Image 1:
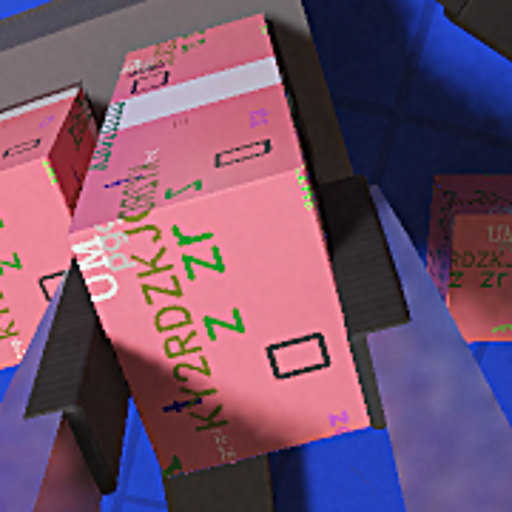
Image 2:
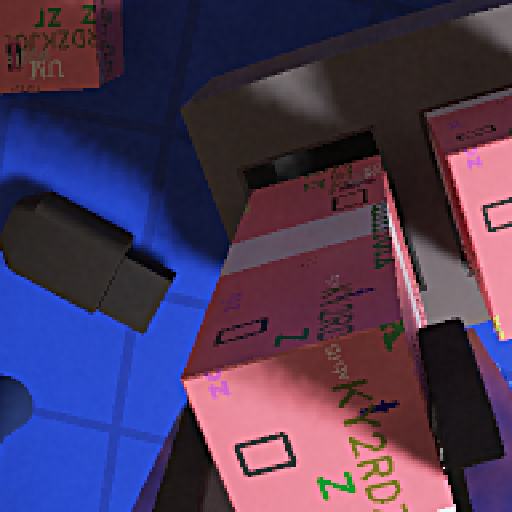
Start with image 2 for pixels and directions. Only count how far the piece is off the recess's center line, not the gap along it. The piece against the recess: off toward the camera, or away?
away
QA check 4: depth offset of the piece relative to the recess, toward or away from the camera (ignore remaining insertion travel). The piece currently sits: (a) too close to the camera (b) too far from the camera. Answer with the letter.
b
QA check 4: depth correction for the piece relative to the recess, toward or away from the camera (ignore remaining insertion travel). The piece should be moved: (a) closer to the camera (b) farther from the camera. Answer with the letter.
a
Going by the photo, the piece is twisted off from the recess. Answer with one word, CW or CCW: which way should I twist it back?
CCW
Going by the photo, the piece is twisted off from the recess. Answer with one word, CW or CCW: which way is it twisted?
CW
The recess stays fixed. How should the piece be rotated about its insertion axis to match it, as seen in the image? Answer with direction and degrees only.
counterclockwise 2 degrees
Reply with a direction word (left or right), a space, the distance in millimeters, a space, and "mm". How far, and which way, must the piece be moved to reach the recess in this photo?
left 1.4 mm
